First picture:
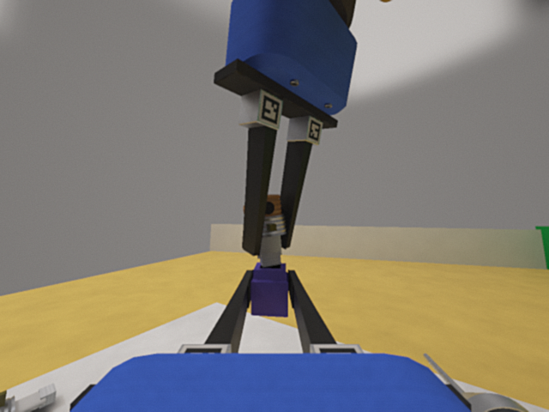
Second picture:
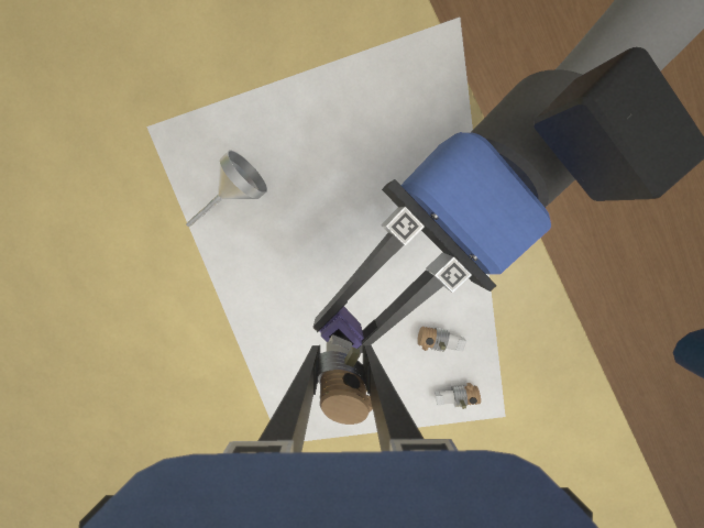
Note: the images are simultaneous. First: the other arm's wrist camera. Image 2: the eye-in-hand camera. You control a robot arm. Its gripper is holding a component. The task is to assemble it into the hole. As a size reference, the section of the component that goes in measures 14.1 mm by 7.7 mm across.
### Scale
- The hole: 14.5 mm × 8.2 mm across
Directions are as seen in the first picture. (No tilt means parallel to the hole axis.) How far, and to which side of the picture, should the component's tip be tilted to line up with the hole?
5° to the left
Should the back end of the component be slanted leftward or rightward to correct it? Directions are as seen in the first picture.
It should be slanted rightward.
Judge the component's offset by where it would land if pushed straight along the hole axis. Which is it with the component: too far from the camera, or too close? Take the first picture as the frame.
Too far from the camera, 1.9 mm.
